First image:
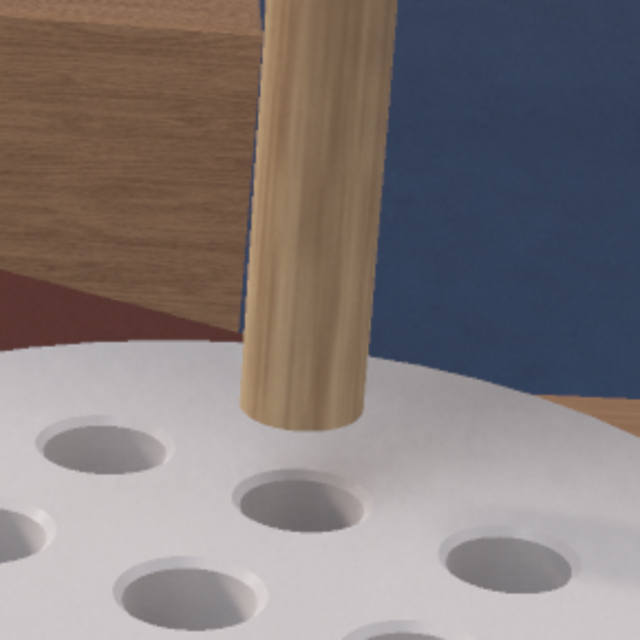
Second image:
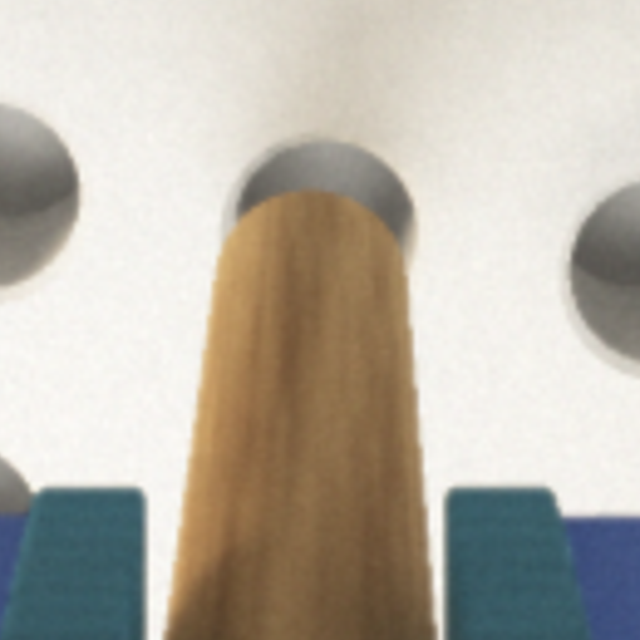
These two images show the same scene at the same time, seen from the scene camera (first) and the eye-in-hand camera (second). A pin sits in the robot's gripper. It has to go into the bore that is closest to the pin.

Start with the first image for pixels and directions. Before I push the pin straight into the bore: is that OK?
No. Shift the pin 0.10 cm right. Then guide it straight in.
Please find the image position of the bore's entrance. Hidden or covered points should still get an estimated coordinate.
(302, 500)
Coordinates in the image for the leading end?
(301, 405)
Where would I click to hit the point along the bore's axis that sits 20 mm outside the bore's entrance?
(319, 326)
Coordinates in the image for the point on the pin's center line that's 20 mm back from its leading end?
(315, 227)
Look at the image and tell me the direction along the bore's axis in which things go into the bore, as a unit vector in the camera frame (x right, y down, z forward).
[-0.13, 0.94, 0.32]
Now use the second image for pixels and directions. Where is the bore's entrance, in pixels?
(325, 237)
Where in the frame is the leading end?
(310, 287)
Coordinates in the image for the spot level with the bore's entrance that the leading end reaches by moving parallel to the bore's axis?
(309, 237)
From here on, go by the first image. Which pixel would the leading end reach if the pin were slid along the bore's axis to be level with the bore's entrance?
(293, 497)
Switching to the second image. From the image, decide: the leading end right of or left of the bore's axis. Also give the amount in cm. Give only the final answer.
0.11 cm left
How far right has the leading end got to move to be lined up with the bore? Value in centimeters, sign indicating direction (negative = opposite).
0.11
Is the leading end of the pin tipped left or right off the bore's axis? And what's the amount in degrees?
1° right
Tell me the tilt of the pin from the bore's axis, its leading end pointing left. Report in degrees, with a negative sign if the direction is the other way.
-1
